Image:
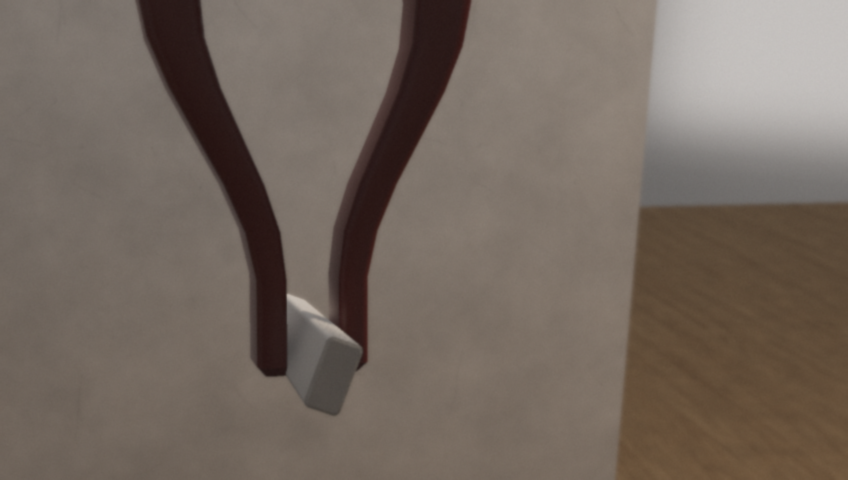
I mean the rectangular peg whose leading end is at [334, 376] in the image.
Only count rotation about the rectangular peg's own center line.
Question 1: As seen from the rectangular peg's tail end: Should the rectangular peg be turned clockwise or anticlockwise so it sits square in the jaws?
clockwise

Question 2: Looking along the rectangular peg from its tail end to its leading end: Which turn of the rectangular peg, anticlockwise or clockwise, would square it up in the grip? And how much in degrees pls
clockwise, 21.5°
